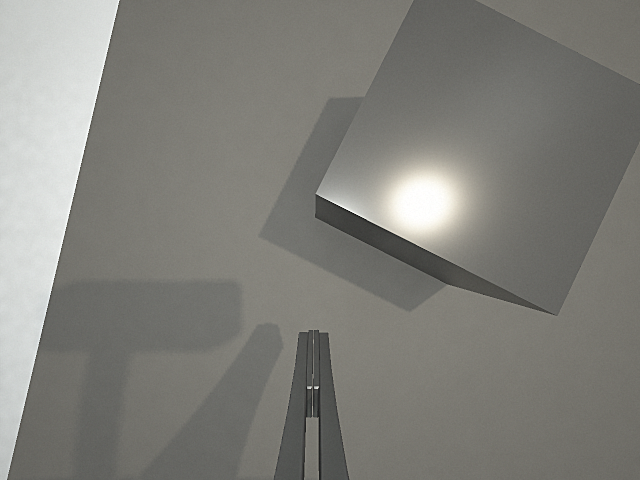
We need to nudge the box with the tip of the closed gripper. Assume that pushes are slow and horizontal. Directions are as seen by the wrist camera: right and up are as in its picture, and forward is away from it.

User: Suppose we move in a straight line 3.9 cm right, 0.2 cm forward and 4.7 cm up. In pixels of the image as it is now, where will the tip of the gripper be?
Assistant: [417, 216]

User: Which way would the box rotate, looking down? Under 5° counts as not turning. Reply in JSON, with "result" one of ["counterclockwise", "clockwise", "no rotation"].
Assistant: {"result": "no rotation"}

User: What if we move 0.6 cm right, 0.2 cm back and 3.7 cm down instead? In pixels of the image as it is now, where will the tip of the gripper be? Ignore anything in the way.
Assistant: [329, 448]

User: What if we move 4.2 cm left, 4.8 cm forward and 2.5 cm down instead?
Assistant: [238, 357]

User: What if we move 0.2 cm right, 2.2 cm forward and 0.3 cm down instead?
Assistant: [319, 333]

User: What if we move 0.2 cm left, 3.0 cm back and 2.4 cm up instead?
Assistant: [301, 293]

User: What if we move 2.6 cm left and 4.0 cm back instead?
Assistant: [190, 413]

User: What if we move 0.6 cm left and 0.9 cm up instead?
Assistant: [296, 319]

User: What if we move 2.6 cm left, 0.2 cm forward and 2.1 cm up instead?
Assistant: [244, 284]
